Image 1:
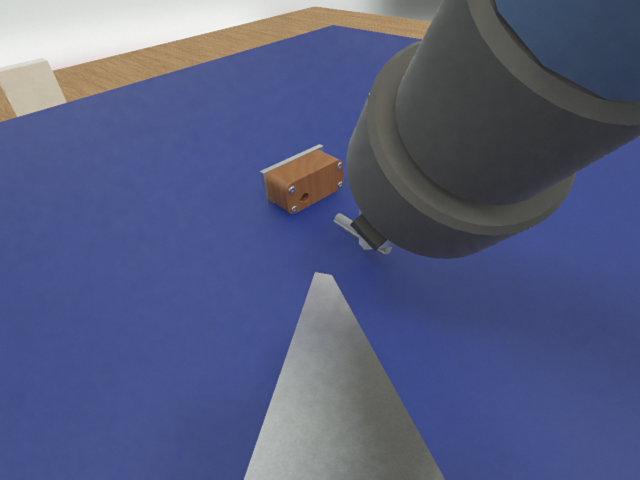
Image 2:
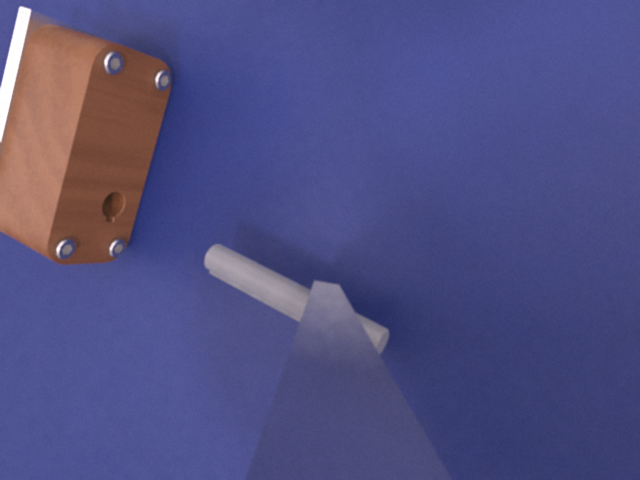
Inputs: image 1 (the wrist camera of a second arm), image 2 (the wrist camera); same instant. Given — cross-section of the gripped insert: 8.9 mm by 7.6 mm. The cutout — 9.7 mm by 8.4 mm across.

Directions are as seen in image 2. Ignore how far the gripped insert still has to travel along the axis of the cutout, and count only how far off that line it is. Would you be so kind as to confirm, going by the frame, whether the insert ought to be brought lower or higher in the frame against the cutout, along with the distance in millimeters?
Higher, 1 mm
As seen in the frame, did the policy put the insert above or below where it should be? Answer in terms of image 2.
Below
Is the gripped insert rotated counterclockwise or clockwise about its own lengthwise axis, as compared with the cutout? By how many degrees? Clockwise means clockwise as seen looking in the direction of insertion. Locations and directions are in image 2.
counterclockwise, 16°
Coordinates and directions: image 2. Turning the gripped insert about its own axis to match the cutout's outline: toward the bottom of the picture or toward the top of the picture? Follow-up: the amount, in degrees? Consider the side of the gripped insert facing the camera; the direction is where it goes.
up, 16°
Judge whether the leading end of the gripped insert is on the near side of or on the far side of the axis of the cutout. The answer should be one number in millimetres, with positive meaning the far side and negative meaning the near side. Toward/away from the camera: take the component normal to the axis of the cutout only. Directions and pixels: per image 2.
0
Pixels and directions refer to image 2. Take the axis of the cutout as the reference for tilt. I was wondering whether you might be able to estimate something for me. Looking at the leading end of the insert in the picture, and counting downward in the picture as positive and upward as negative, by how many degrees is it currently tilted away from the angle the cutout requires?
-2°
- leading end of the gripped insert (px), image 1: x=337, y=217
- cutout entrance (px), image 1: x=305, y=197
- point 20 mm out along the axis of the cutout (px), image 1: x=320, y=207
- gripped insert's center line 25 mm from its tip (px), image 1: x=360, y=231
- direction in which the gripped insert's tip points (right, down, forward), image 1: [-0.65, -0.47, 0.60]
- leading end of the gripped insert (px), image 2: x=212, y=256
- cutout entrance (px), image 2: x=113, y=205
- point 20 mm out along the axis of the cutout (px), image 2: x=160, y=227
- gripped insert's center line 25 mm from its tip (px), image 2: x=285, y=293
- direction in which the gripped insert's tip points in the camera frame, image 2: [-0.83, -0.38, 0.42]
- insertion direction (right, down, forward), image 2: [-0.83, -0.35, 0.43]
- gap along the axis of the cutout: 41 mm
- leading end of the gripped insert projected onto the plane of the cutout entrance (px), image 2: x=111, y=207
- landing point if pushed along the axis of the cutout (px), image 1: x=304, y=197
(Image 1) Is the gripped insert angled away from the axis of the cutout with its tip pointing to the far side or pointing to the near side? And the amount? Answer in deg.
far side, 1°
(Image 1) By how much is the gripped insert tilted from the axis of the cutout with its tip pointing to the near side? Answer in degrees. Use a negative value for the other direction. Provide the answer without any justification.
-1
